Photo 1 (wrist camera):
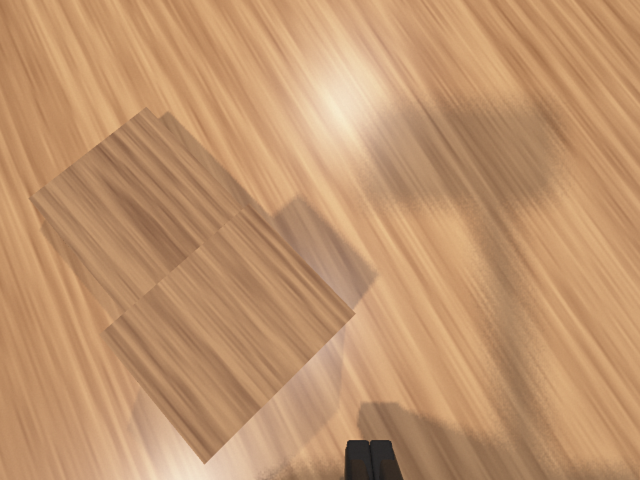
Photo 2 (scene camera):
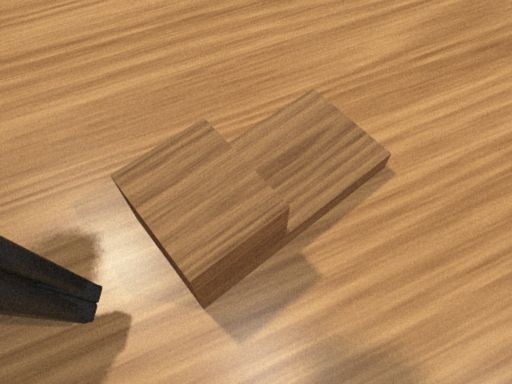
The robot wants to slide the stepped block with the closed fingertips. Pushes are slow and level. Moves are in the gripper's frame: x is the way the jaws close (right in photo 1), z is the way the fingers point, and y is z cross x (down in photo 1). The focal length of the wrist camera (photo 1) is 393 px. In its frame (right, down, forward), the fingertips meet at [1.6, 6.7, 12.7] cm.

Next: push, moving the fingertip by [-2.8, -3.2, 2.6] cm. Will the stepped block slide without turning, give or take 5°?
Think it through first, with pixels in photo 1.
The push goes from [368, 448] to [285, 317].
In photo 1, it goes mostly up.
The center of mass is at [209, 286].
The push's line passes right of the center of mass.
Pushing up, right of the center of mass, turns it counterclockwise.
Answer: No.

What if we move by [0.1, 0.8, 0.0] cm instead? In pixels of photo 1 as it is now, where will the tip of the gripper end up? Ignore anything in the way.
[370, 464]
